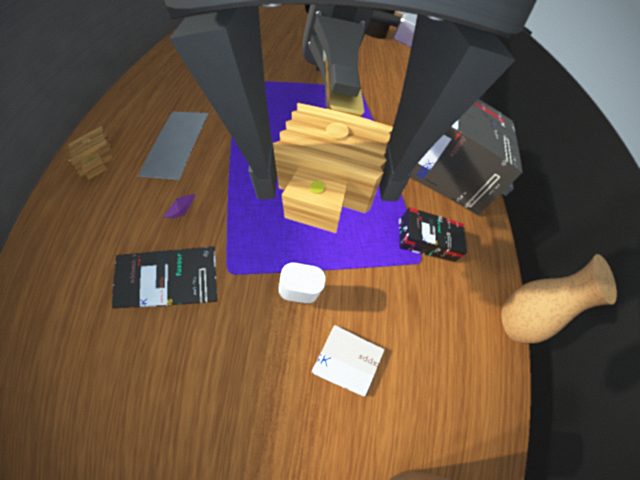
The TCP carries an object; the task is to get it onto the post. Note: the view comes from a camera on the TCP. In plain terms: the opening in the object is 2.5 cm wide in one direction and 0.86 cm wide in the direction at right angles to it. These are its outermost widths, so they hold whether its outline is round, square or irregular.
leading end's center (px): (347, 120)
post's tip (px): (346, 113)
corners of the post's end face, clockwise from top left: (331, 109), (361, 114), (359, 118), (330, 112)
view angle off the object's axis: 41.5°
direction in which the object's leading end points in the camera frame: [0.31, -0.87, 0.39]
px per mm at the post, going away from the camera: 1.1
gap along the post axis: 16 mm
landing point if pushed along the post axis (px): (346, 103)
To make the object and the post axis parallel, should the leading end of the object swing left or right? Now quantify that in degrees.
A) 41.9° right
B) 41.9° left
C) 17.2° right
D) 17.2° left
D
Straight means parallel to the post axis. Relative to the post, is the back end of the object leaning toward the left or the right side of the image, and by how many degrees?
Toward the left side, 17.2 degrees
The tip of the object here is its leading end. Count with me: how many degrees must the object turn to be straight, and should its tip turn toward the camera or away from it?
6.0 degrees, toward the camera.
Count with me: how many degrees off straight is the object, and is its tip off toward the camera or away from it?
6.0 degrees, away from the camera.
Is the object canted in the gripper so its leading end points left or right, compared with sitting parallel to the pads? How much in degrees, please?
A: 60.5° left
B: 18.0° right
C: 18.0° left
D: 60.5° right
B
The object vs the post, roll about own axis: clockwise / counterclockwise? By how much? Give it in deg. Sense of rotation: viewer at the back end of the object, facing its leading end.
counterclockwise, 10.8°
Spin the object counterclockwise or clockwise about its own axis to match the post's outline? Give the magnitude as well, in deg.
clockwise, 10.8°
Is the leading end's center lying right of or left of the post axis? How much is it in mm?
right, 1 mm
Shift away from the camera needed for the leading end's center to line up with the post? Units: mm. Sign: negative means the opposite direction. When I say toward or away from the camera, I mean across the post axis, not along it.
+9
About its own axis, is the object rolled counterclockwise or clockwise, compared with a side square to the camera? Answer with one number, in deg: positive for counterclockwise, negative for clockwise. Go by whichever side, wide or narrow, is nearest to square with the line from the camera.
+9.9
